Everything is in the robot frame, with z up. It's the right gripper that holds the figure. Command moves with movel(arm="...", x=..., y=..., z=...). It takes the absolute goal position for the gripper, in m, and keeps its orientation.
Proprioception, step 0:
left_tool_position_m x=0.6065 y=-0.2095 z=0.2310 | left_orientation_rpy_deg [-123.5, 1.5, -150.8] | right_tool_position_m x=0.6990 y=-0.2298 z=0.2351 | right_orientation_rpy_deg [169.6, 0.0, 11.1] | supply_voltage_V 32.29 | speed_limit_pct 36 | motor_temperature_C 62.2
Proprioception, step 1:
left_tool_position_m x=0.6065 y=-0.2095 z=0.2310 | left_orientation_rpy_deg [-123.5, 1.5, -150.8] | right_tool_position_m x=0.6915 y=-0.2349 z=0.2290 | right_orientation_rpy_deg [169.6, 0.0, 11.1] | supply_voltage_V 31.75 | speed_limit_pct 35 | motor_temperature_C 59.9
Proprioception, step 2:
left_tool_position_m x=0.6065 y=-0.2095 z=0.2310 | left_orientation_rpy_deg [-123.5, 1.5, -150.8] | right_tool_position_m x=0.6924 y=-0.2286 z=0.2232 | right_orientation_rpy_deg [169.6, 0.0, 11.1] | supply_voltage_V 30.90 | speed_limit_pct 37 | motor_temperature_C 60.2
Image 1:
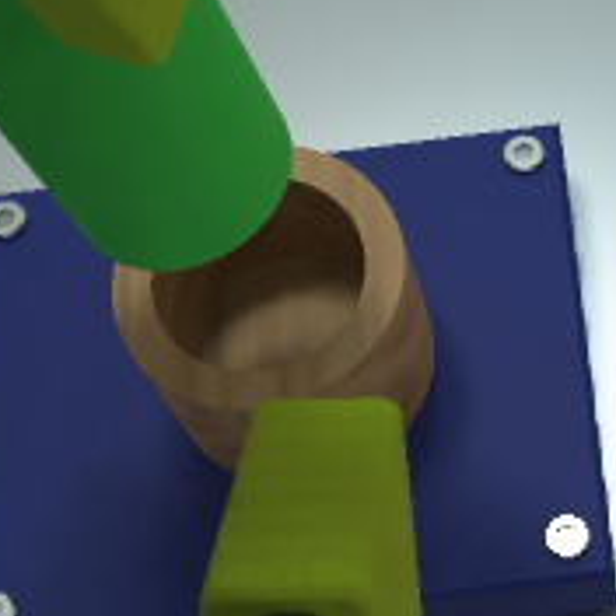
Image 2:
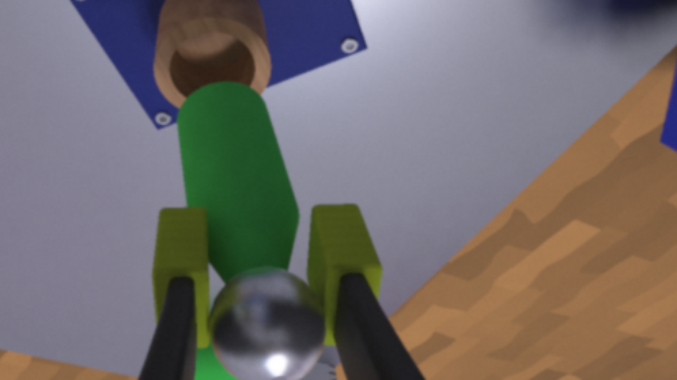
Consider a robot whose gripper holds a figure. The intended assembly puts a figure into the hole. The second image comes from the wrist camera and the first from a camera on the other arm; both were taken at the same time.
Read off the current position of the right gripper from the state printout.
x=0.6924 y=-0.2286 z=0.2232
